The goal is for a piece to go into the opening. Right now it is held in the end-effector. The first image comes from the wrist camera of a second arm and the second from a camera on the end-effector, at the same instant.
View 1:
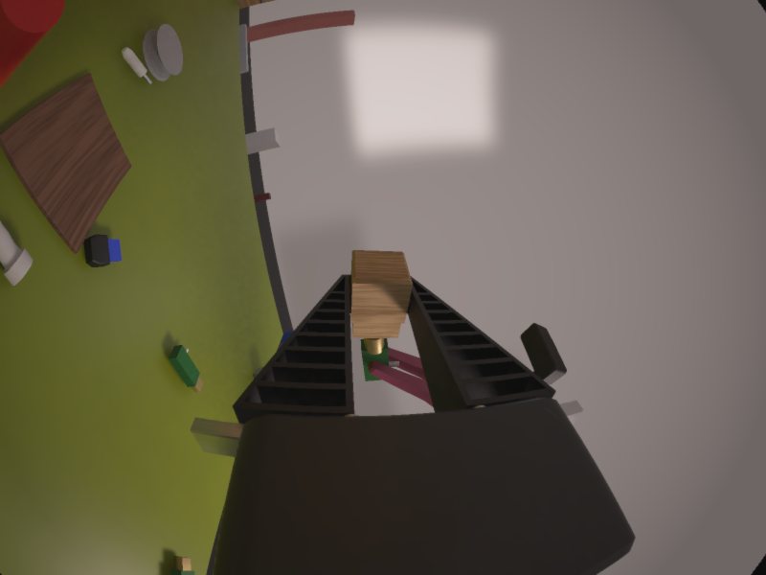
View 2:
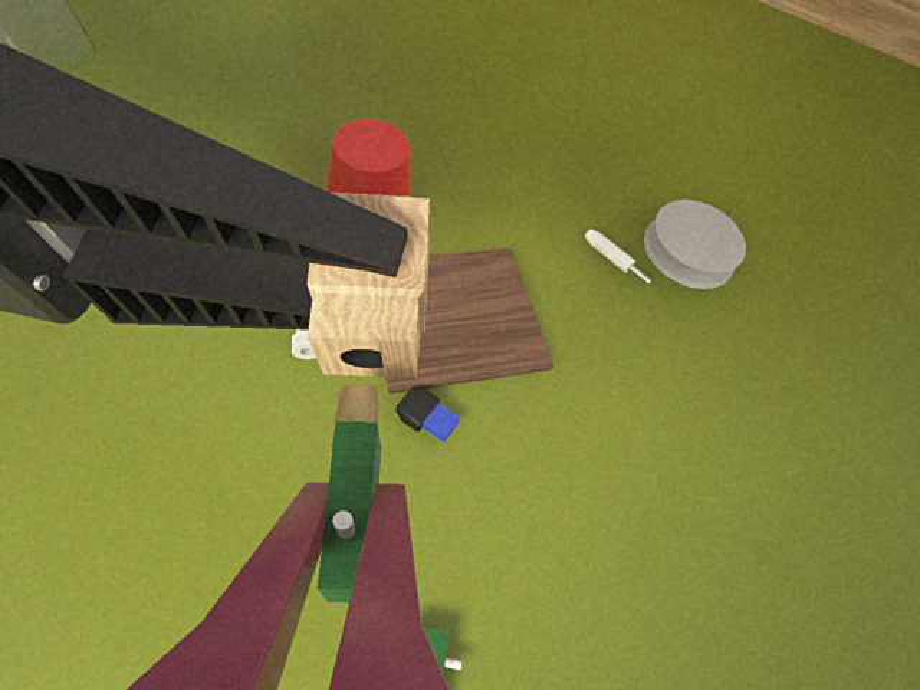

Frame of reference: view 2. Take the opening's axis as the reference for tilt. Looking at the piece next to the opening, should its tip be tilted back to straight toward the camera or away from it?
Its tip should be tilted back toward the camera.
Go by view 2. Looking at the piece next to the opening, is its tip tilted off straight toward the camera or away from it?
Its tip is tilted off away from the camera.
